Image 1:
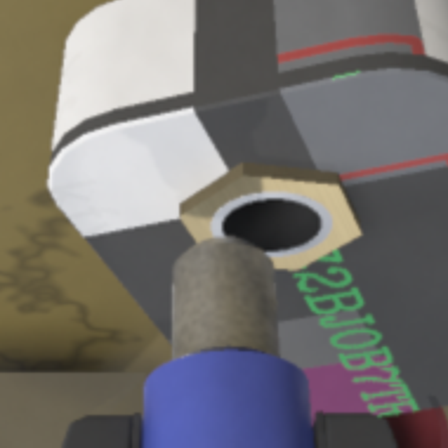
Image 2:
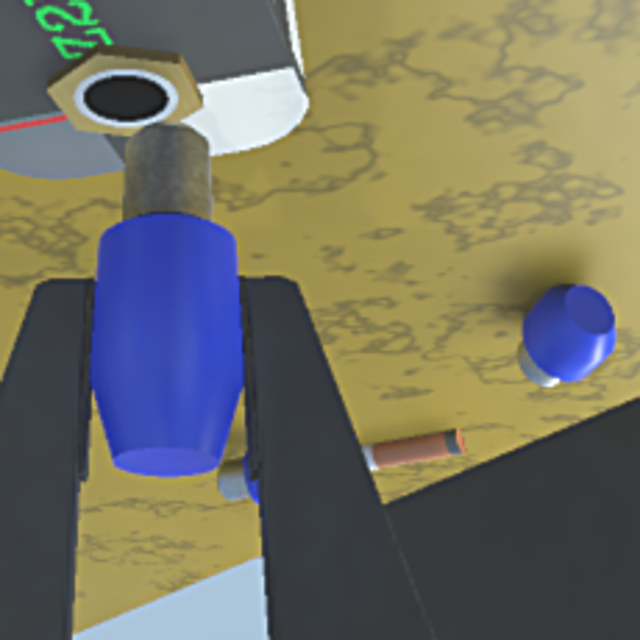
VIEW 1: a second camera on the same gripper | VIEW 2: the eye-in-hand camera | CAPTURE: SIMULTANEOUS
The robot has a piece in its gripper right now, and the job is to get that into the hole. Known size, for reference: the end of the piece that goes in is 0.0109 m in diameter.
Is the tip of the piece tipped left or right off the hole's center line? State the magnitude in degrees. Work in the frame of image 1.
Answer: left, 1°
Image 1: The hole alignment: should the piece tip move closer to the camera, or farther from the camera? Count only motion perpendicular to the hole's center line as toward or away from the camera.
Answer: farther
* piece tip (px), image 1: (223, 255)
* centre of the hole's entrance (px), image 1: (271, 225)
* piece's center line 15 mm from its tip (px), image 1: (226, 398)
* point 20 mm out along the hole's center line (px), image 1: (281, 411)
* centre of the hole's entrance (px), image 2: (126, 98)
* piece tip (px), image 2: (168, 136)
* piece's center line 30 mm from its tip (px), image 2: (166, 405)
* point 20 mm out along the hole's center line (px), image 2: (120, 254)
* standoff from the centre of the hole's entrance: 4.4 mm
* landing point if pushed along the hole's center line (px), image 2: (167, 105)
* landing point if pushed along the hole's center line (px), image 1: (222, 218)
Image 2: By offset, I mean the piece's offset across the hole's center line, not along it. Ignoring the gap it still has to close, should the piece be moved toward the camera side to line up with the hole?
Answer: Yes
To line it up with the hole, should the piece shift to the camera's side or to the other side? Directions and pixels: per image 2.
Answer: the camera's side
